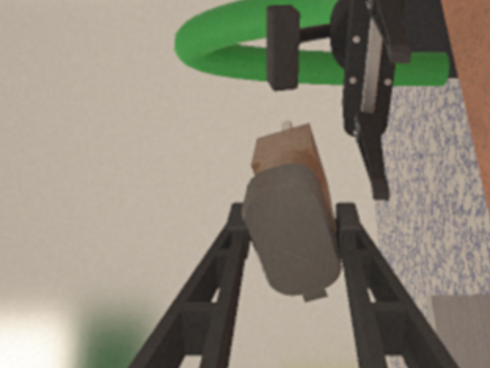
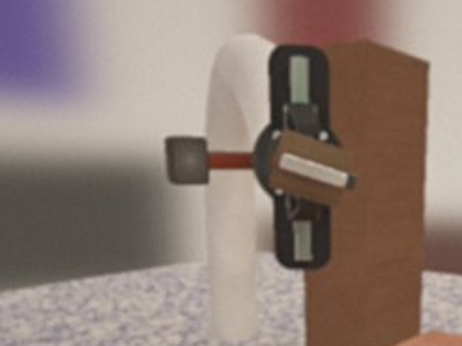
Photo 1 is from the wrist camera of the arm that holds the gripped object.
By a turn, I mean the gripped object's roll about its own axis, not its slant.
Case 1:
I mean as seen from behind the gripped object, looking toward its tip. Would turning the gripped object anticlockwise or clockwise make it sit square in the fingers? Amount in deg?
clockwise, 17 deg
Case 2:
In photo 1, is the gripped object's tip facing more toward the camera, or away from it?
away
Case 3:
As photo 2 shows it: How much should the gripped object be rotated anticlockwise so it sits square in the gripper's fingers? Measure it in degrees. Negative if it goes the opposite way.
17
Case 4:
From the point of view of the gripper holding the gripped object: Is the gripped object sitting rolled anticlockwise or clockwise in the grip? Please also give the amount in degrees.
anticlockwise, 17 deg
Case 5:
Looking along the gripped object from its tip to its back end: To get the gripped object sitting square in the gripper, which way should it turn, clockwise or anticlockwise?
anticlockwise
